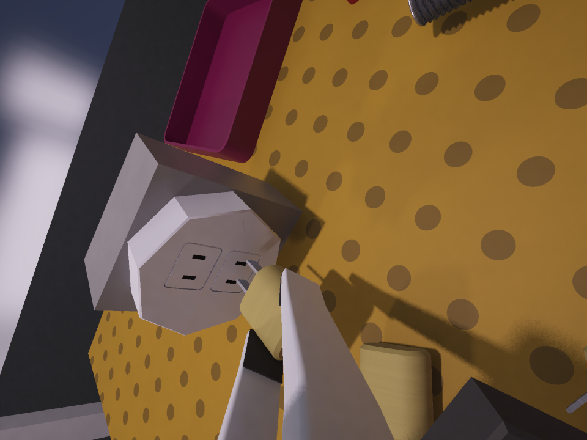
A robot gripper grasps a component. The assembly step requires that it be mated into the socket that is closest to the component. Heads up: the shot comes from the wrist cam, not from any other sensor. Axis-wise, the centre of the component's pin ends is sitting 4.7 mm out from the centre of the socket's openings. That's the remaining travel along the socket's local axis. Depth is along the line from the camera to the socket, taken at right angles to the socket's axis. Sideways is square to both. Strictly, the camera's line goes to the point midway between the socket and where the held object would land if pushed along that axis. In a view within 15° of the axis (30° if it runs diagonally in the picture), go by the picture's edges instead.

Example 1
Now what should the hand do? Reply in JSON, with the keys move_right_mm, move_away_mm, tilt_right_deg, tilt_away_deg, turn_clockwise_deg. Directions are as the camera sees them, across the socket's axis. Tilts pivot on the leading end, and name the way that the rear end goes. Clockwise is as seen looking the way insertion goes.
{"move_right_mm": -4.8, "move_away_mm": 1.7, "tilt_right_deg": -3, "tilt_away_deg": 0, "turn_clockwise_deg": 0}
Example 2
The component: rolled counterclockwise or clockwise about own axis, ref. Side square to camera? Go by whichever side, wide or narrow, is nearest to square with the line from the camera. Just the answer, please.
Counterclockwise
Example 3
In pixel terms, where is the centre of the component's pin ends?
(245, 270)
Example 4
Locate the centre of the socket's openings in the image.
(236, 272)
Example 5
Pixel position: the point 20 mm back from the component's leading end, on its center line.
(264, 292)
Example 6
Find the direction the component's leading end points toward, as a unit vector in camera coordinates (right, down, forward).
[-0.58, -0.46, 0.67]
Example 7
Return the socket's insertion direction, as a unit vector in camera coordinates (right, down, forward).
[-0.54, -0.49, 0.69]
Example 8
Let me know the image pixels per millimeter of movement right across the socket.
1.8
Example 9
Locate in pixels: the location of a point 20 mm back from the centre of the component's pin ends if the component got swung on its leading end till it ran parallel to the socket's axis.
(262, 293)
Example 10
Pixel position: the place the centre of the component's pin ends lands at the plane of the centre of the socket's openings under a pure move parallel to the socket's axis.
(242, 265)
